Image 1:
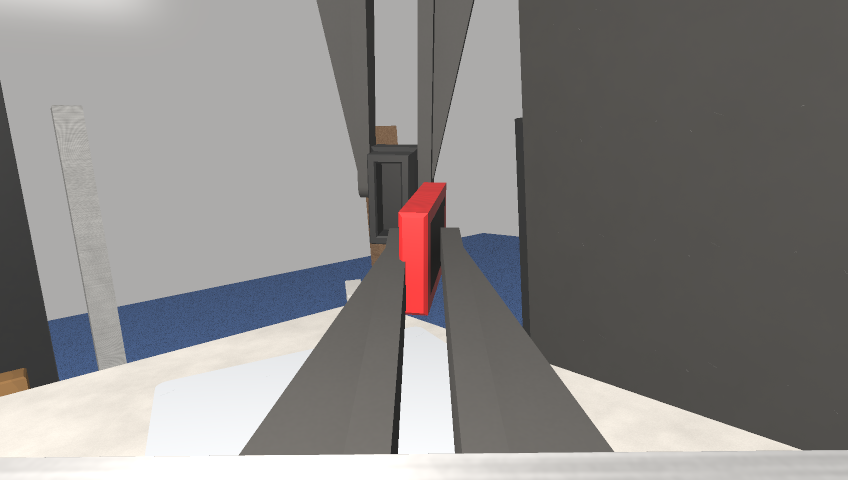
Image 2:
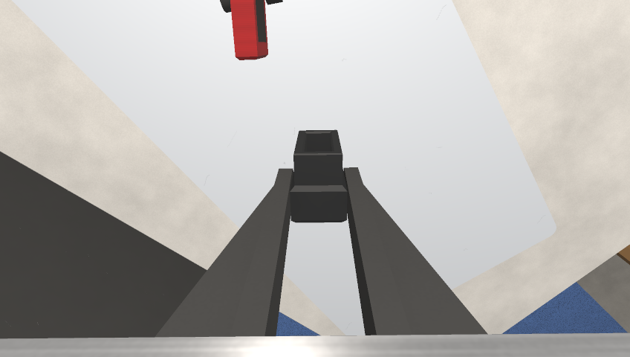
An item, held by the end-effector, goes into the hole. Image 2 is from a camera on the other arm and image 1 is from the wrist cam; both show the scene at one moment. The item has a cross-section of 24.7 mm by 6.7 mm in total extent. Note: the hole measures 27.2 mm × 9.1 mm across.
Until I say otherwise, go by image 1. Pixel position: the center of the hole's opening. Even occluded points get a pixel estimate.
(388, 200)
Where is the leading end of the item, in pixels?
(435, 221)
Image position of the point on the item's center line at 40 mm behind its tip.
(413, 264)
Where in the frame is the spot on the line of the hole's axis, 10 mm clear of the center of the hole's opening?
(382, 206)
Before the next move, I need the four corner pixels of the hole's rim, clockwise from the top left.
(375, 163), (400, 163), (401, 237), (377, 236)
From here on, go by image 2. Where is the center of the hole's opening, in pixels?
(318, 140)
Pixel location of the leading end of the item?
(253, 58)
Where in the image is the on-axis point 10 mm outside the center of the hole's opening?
(317, 112)
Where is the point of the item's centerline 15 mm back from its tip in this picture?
(249, 8)
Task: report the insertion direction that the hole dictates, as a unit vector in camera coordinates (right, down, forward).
[0.02, 0.94, 0.34]
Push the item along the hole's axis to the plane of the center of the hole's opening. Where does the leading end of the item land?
(259, 141)
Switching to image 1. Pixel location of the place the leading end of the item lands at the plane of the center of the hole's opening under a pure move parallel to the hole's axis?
(445, 202)
